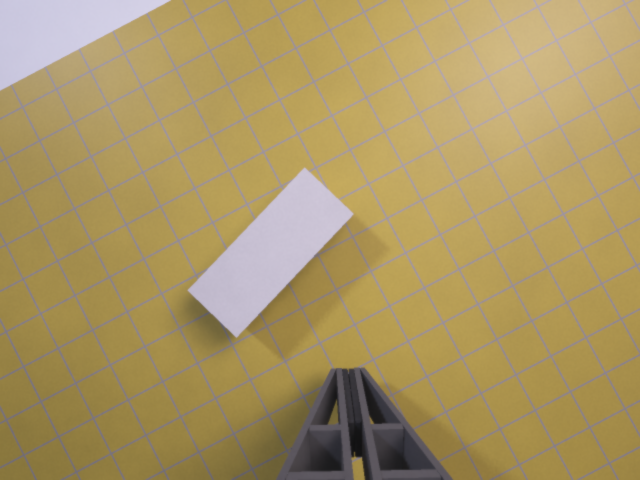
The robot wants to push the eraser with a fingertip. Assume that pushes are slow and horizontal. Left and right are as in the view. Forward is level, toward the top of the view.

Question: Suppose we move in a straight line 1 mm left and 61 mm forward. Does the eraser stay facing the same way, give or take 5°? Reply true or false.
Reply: false

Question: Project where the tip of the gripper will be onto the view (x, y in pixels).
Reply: [344, 186]
